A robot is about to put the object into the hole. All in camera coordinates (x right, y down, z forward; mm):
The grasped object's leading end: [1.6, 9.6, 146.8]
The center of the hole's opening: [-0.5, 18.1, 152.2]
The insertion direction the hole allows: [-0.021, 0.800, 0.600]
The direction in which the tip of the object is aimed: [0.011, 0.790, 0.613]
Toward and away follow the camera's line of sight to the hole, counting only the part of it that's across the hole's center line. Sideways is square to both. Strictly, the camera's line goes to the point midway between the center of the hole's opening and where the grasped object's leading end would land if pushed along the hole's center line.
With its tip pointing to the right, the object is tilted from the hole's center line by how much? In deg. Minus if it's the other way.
+2
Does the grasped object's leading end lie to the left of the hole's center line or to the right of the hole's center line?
right
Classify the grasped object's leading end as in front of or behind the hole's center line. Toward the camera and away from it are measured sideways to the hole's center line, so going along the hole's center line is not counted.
behind
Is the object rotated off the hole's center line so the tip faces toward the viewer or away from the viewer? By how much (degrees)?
1 degree away
